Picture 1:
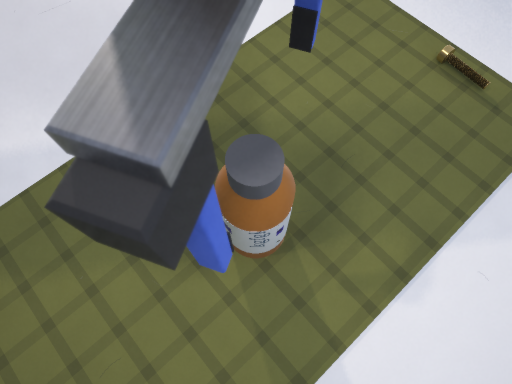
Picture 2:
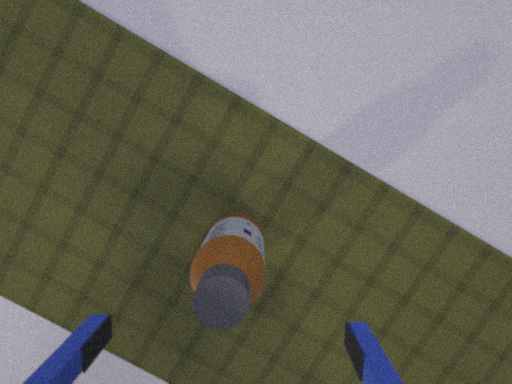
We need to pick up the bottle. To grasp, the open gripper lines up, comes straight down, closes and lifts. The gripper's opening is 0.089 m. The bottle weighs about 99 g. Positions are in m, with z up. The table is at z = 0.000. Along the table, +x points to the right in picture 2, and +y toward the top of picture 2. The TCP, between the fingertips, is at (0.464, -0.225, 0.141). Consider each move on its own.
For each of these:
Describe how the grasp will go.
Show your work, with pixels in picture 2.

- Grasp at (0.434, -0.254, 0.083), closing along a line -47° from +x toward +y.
Open fingertips: (129, 264) and (239, 370)
Their height above the table: 0.083 m
Way in: clear.
Between the pads: nothing. They close 0.010 m to the side of it.
Answer: The fingers miss it, and close on air.

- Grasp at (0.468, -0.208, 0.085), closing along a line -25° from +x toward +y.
Open fingertips: (168, 207) and (317, 274)
Their height above the table: 0.085 m
Way in: clear.
Between the pads: nothing. They close 0.006 m to the side of it.
Answer: The fingers miss it, and close on air.

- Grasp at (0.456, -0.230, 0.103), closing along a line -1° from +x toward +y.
Open fingertips: (130, 293) and (308, 298)
Their height above the table: 0.103 m
Way in: clear.
The fingers overlap it by 0.004 m from their tips.
Width at the pads: 0.027 m
Once gripped, the pads press on it head-on.
Weight: about 99 g
Center of mass: (231, 259), 0.002 m horizontally from the middle of where it's gripped
The pads can hold that.
Answer: It's held firmly, and lifts cleanly.

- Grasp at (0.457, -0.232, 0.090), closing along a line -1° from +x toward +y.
Open fingertips: (141, 284) and (306, 289)
Their height above the table: 0.090 m
Way in: clear.
The fingers overlap it by 0.017 m from their tips.
Width at the pads: 0.027 m
Once gripped, the pads press on it head-on.
Weight: about 99 g
Center of mass: (231, 259), 0.000 m horizontally from the middle of where it's gripped
The pads can hold that.
Answer: It's held firmly, and lifts cleanly.

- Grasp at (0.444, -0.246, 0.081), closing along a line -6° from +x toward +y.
Open fingertips: (127, 295) and (281, 310)
Their height above the table: 0.081 m
Way in: clear.
The fingers overlap it by 0.026 m from their tips.
They meet a corner or a slope.
That's too steep for friction to hold.
Answer: It slips out as the fingers close.

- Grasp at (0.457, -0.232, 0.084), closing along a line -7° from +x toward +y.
Open fingertips: (146, 274) and (304, 292)
Their height above the table: 0.084 m
Way in: clear.
The fingers overlap it by 0.023 m from their tips.
Width at the pads: 0.033 m
Once gripped, the pads press on it about 30° from head-on.
Weight: about 99 g
Center of mass: (231, 259), 0.000 m horizontally from the middle of where it's gripped
The pads can hold that.
Answer: It's held firmly, and lifts cleanly.
